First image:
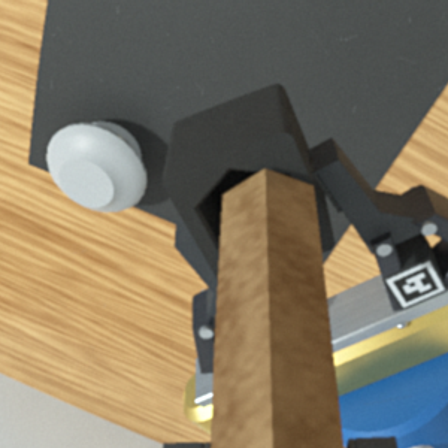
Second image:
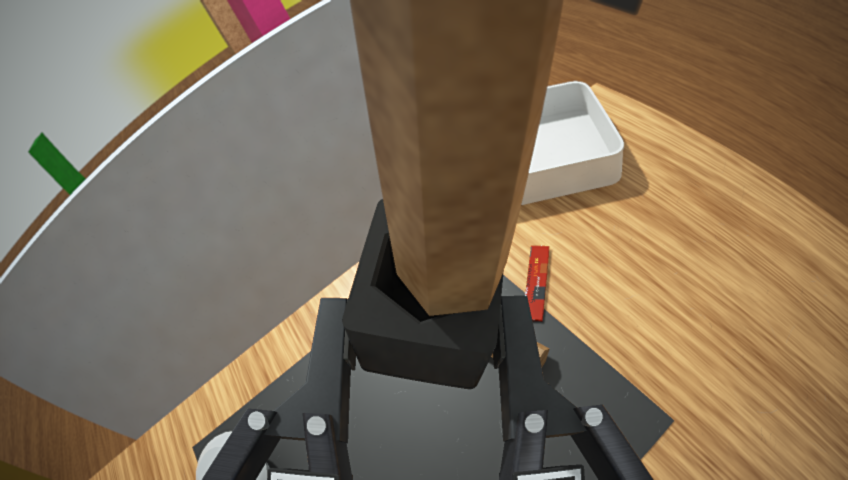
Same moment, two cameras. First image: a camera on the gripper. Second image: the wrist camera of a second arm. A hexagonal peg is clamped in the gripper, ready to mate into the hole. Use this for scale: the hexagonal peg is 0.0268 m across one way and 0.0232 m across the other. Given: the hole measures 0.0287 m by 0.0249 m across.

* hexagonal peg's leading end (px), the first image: (270, 210)
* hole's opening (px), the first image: (252, 213)
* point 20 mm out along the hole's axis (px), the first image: (253, 260)
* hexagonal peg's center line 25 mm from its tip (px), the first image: (273, 274)
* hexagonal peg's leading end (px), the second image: (452, 268)
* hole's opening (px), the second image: (431, 267)
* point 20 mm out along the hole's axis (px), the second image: (433, 216)
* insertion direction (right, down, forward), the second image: [-0.01, 0.56, 0.83]
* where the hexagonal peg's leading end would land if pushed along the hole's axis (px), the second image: (452, 271)
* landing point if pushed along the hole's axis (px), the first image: (270, 208)

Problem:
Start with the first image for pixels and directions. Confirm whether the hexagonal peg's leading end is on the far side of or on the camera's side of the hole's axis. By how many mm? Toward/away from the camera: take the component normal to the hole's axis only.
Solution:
1 mm to the camera's side

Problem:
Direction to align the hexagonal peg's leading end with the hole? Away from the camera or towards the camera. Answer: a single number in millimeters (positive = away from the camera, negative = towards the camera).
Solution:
1

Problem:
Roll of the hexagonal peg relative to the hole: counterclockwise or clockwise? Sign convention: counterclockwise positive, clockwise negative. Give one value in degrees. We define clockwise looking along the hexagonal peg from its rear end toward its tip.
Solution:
-15

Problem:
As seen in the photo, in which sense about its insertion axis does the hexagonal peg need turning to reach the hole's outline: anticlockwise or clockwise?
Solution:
anticlockwise

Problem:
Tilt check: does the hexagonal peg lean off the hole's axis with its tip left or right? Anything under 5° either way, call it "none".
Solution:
none

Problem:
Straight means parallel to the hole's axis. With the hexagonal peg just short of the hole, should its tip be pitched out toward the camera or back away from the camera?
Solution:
Back away from the camera

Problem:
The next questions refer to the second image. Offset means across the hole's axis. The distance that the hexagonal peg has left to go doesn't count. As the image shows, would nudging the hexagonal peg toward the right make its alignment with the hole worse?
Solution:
Yes
